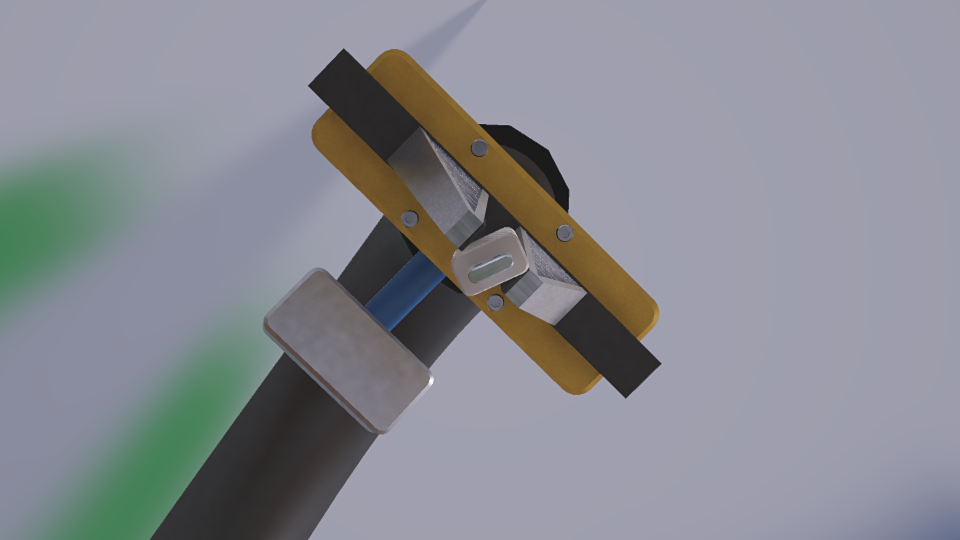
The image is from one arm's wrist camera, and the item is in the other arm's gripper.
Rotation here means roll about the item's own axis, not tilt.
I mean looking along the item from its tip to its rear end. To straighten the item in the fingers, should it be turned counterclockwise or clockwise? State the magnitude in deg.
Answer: counterclockwise, 21°
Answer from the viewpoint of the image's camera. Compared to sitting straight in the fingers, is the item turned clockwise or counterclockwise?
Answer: clockwise
